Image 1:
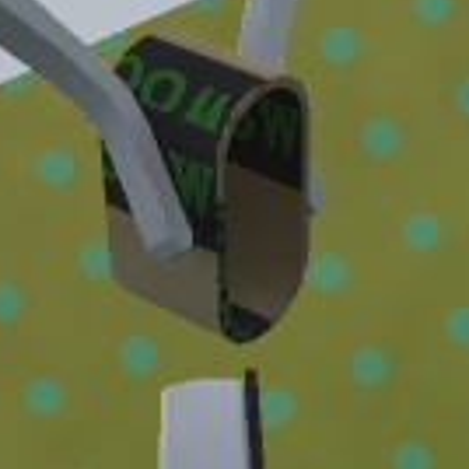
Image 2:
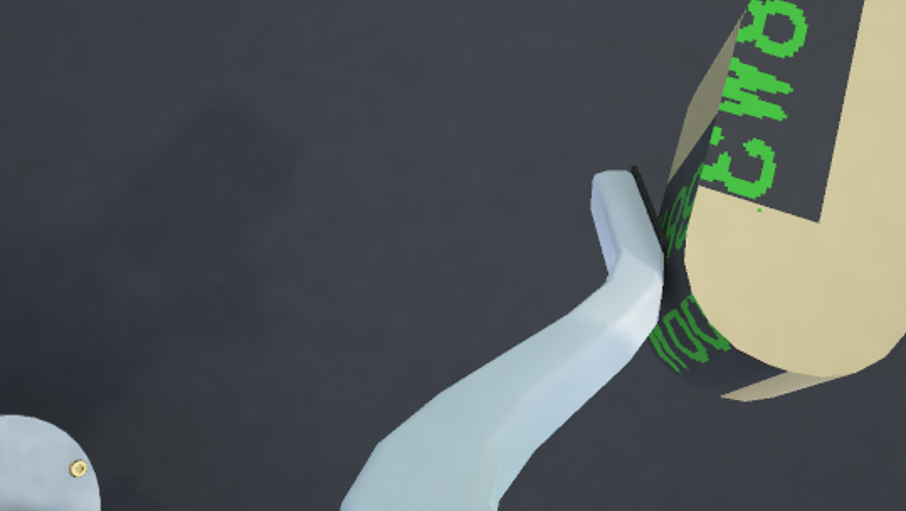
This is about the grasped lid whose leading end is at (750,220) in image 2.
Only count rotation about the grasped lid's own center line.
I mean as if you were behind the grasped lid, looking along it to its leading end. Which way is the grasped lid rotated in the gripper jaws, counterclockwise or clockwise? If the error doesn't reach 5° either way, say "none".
clockwise
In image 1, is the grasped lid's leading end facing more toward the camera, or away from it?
toward
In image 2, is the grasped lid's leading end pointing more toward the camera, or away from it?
away
